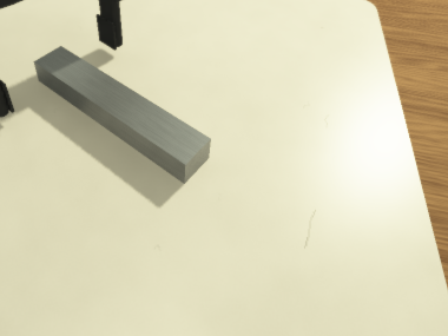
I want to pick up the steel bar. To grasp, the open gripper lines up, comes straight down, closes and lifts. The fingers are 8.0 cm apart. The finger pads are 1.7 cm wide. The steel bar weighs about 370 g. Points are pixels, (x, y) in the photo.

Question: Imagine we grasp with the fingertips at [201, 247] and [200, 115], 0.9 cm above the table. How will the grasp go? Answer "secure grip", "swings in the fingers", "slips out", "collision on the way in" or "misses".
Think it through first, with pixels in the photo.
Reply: Way in: clear.
The fingers overlap it by 0.8 cm from their tips.
They meet a corner or a slope.
That's too steep for friction to hold.
Answer: slips out
